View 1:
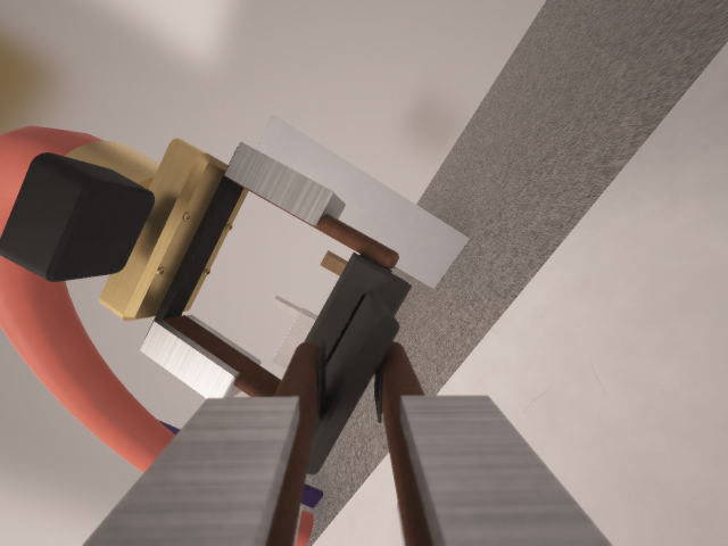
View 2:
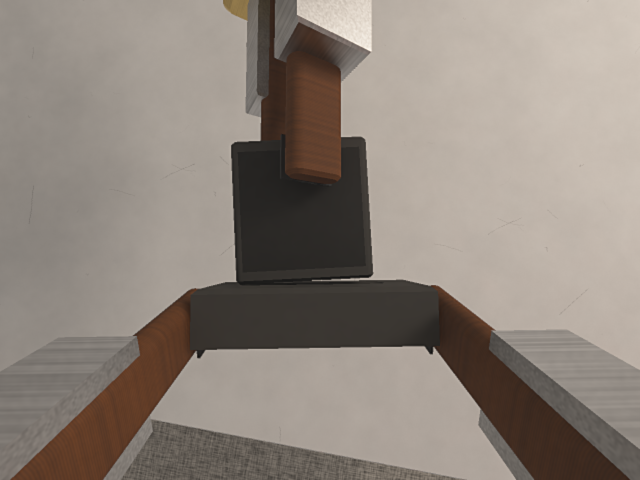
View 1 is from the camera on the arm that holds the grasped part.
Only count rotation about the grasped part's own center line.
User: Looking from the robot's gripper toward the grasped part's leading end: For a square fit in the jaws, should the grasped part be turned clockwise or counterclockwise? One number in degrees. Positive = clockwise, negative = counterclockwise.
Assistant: -28
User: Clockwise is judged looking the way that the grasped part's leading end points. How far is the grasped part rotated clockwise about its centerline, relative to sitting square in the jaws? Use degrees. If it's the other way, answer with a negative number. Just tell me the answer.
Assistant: 28
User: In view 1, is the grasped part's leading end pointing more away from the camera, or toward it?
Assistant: Away
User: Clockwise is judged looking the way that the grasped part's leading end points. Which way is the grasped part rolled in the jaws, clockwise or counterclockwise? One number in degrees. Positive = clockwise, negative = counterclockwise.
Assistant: 28
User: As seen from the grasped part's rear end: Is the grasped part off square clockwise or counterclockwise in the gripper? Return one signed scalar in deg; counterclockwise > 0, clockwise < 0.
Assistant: -28
